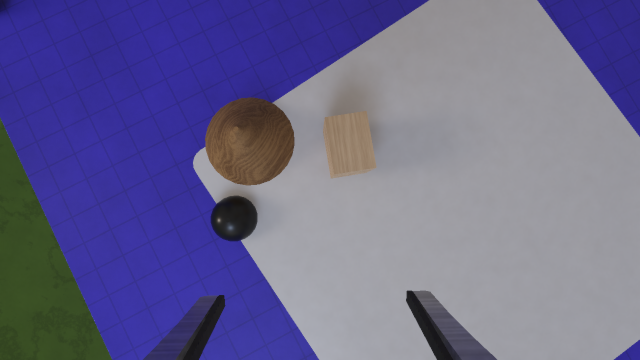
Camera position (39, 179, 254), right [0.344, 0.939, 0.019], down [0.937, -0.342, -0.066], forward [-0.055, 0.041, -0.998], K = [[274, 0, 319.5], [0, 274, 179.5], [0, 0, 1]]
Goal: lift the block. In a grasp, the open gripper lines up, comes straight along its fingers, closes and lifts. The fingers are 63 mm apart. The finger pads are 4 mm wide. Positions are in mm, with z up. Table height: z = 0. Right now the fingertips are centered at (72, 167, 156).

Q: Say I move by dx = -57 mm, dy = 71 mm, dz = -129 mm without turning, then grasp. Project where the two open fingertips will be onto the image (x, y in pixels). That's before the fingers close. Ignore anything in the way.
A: (333, 146) and (408, 145)

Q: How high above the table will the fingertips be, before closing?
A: 26 mm

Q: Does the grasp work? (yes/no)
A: no
